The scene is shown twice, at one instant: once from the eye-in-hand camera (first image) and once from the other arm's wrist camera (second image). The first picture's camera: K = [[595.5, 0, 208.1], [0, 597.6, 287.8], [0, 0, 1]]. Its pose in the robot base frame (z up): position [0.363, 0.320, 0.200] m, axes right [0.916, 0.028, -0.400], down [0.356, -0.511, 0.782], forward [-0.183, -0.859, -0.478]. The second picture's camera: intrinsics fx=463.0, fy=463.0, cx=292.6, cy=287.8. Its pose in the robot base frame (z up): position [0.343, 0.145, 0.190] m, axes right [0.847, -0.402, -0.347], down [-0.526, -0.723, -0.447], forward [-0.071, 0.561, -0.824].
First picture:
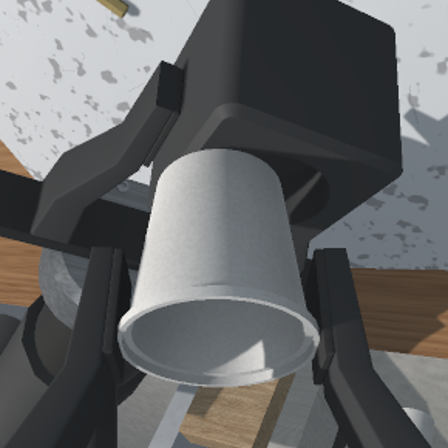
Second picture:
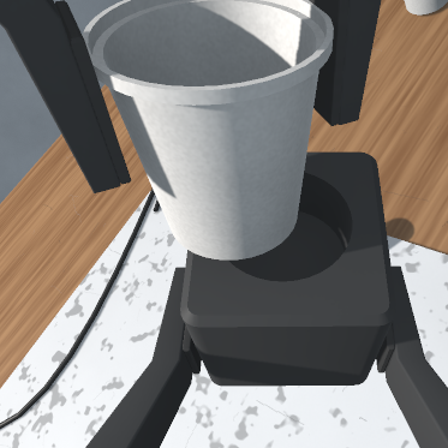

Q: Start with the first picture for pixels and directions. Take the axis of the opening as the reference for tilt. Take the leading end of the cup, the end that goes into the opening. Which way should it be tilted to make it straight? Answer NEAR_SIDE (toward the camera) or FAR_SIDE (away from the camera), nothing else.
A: NEAR_SIDE
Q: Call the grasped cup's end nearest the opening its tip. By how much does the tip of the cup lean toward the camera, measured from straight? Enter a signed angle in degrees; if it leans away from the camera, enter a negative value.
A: -9°
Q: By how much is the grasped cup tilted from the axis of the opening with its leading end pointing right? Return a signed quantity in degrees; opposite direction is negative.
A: -4
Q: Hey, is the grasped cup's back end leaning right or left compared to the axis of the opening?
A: right
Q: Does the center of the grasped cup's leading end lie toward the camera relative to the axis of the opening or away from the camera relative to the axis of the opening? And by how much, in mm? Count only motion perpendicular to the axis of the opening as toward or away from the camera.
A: toward, 4.3 mm
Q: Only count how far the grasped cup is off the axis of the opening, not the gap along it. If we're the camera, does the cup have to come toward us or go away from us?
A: away from us
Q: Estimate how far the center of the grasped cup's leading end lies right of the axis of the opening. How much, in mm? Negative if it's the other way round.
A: -9.6
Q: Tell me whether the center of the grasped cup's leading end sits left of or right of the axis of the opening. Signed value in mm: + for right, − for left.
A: -9.6
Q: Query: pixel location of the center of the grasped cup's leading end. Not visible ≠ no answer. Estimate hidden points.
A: [218, 194]
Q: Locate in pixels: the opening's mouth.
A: [261, 194]
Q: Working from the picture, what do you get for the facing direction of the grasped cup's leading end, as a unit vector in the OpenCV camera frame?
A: [0.01, -0.85, 0.53]
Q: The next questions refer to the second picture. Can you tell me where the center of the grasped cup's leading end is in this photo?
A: [233, 213]
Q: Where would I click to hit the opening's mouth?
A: [282, 221]
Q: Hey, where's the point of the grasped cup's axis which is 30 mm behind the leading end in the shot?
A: [215, 75]
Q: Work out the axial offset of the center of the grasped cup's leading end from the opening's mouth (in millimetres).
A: 3.2 mm
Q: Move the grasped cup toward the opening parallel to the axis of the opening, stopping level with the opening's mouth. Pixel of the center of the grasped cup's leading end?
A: [235, 222]
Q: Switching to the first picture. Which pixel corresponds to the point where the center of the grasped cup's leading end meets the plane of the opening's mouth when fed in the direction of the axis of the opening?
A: [219, 181]
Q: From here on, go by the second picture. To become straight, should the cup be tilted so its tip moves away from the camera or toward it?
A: It should be tilted so its tip moves away from the camera.
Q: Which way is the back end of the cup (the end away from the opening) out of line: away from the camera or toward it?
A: Away from the camera
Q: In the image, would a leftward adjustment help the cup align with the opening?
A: No
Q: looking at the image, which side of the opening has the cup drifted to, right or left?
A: left
